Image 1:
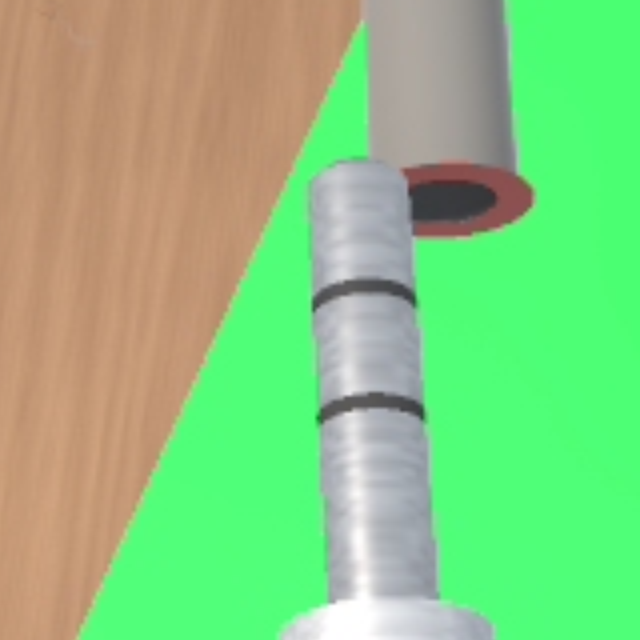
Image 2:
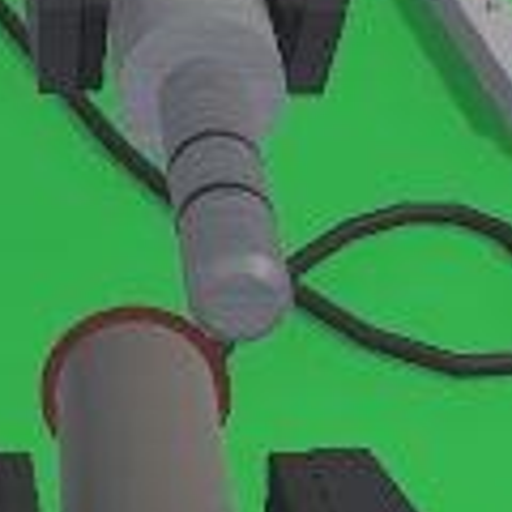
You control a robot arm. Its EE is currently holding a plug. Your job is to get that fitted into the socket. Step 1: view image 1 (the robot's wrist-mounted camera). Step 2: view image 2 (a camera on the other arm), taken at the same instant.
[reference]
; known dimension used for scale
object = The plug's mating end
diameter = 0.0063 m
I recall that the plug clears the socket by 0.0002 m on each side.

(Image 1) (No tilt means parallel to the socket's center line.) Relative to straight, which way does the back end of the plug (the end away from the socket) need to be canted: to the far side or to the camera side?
Far side
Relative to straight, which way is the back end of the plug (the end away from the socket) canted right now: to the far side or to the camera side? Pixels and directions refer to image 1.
Camera side
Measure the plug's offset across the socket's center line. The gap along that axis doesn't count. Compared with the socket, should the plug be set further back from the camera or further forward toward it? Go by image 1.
Further back
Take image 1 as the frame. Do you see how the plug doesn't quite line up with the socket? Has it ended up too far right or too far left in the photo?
It's ended up too far left.
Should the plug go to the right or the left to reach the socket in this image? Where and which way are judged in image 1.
The right
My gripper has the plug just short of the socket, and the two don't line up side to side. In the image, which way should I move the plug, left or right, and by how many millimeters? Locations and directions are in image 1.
Right, 5.5 mm
